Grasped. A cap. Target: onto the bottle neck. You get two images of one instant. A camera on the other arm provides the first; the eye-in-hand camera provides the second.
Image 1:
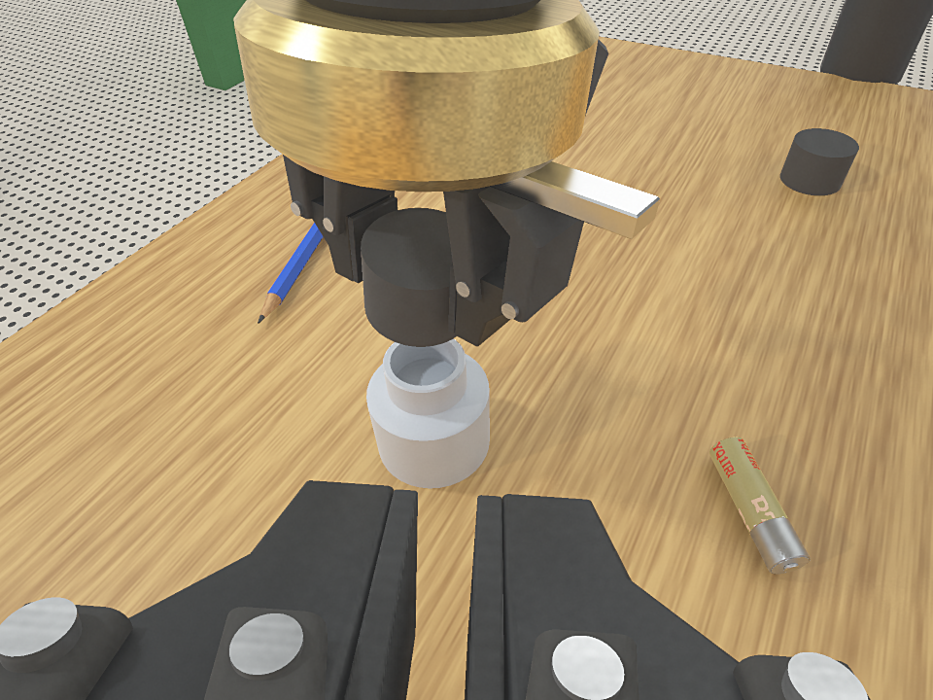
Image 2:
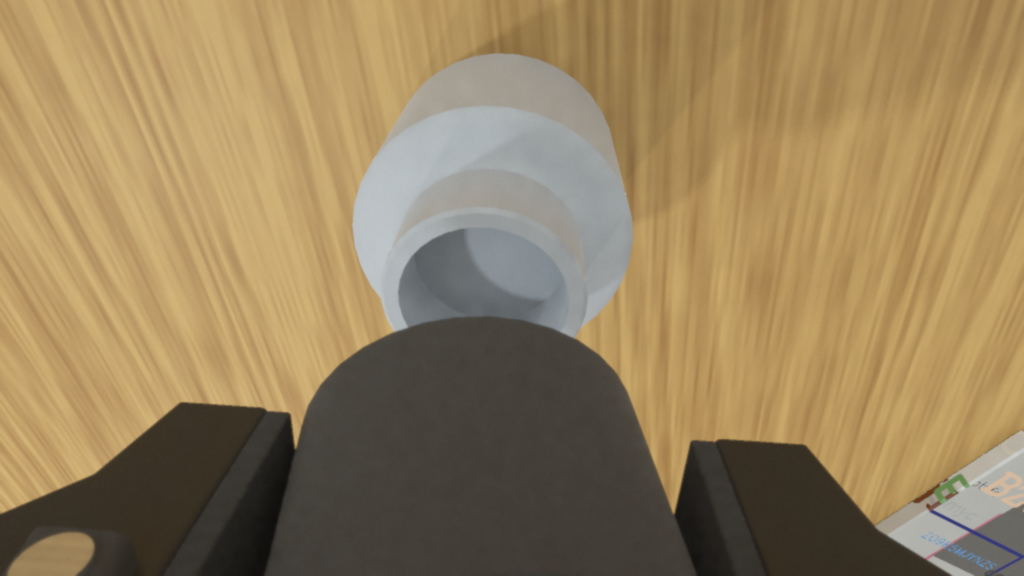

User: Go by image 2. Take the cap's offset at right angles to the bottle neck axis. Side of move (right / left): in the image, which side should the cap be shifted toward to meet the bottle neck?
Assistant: Left
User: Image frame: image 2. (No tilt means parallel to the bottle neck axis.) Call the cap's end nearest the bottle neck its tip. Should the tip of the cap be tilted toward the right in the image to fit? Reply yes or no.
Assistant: yes
